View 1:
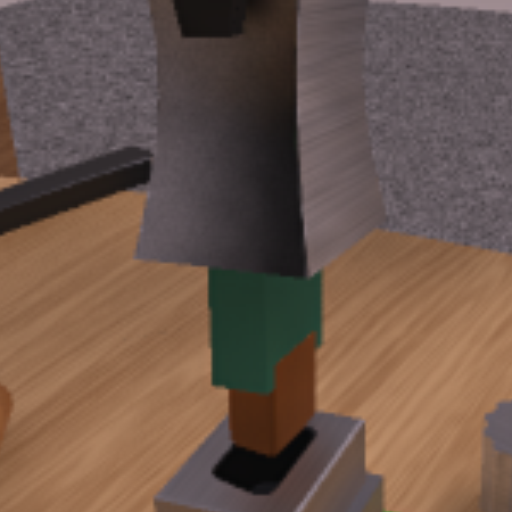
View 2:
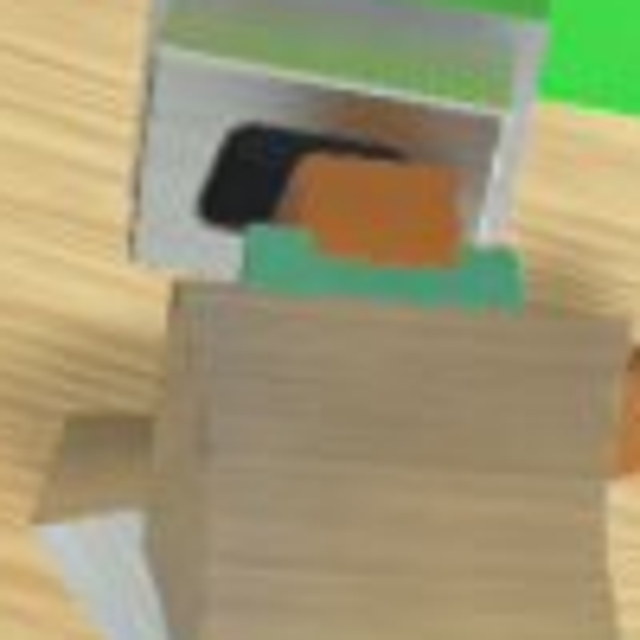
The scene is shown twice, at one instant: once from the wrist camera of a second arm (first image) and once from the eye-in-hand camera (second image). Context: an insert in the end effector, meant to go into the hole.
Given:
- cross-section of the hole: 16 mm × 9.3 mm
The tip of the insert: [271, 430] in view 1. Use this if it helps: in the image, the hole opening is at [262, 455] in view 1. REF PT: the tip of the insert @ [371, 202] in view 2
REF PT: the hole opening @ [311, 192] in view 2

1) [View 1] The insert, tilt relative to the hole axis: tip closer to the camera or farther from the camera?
Closer

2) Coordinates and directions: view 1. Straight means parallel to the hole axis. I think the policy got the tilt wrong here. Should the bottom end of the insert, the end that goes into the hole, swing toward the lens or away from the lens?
away

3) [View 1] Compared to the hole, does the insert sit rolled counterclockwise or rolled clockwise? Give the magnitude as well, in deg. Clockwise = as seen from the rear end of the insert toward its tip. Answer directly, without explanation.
1 degree counterclockwise

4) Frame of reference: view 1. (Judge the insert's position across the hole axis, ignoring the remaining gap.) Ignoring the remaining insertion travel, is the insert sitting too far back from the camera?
Yes.

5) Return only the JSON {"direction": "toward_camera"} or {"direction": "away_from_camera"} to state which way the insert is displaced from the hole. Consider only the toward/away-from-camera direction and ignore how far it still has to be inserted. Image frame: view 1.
{"direction": "away_from_camera"}
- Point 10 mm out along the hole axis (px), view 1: [256, 390]
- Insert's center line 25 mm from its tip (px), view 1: [267, 253]
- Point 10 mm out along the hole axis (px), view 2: [293, 268]
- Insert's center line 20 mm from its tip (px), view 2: [378, 371]
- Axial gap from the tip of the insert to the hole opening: 1 mm
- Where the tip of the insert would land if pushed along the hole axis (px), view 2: [373, 194]
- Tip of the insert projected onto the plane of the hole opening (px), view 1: [271, 436]
